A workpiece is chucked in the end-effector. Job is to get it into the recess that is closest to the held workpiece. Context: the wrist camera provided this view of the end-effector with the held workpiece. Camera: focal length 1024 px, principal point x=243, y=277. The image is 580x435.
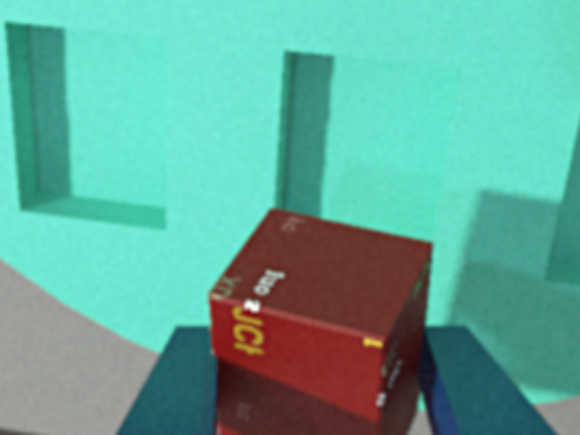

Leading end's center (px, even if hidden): x=348, y=310
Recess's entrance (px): x=359, y=162
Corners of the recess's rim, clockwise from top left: x=283, y=49, x=460, y=68, x=430, y=265, x=271, y=244
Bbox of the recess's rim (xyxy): [271, 49, 460, 265]
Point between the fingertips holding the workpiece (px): x=319, y=349
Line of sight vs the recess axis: 24°
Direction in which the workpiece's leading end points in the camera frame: [0.41, -0.57, 0.71]
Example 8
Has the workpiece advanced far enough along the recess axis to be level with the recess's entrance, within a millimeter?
No
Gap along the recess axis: 39.1 mm
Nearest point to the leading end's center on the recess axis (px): x=334, y=261
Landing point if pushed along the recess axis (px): x=370, y=204
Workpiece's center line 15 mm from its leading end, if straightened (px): x=337, y=362
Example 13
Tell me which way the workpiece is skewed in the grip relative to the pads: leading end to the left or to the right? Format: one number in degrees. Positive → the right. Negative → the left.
24
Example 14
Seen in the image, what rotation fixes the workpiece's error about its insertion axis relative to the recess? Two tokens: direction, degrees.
clockwise 2
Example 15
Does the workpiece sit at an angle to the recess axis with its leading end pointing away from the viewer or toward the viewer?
Toward
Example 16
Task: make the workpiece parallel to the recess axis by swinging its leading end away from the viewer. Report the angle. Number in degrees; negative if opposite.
10
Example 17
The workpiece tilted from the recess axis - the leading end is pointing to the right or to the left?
Right
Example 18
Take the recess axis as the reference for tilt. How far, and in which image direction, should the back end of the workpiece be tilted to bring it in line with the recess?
11° to the right
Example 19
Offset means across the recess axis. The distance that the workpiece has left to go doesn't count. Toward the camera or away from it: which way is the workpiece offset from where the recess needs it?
Away
